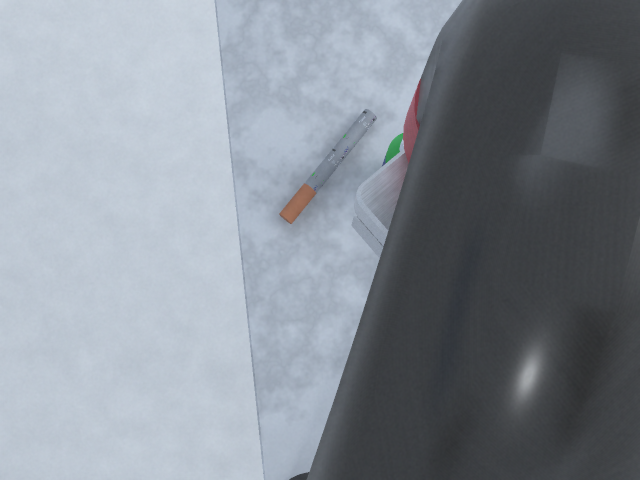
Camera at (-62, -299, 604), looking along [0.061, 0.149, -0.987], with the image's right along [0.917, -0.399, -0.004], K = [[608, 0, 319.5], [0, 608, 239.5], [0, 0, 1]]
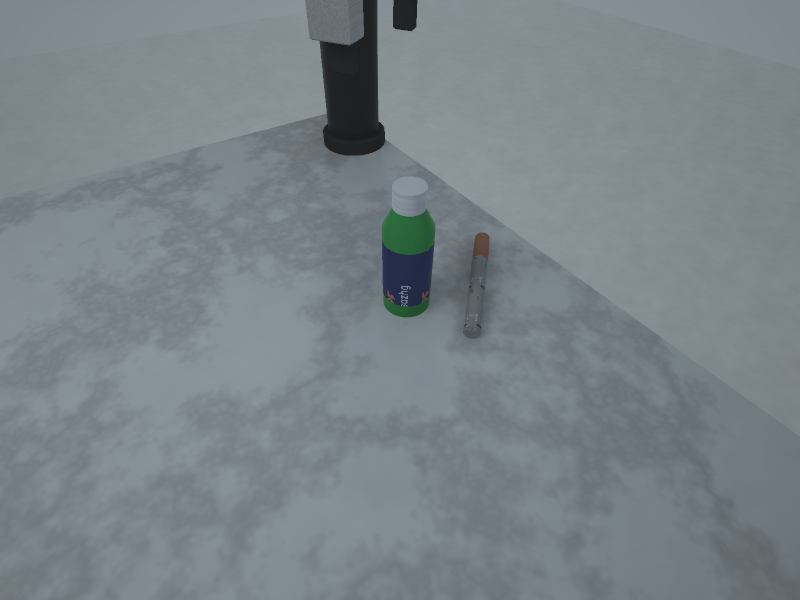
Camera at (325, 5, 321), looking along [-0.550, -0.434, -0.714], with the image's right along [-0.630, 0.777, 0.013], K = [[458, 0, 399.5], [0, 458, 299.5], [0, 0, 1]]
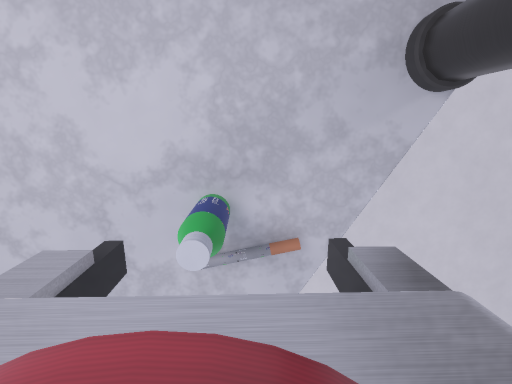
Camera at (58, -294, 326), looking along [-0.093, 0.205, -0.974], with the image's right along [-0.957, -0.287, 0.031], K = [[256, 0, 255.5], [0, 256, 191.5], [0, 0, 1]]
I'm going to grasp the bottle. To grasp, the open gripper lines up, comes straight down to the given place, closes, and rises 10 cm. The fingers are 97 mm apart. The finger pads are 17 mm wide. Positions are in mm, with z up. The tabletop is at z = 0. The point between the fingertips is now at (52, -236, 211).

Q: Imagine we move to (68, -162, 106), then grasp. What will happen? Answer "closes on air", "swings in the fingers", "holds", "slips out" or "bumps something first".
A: slips out
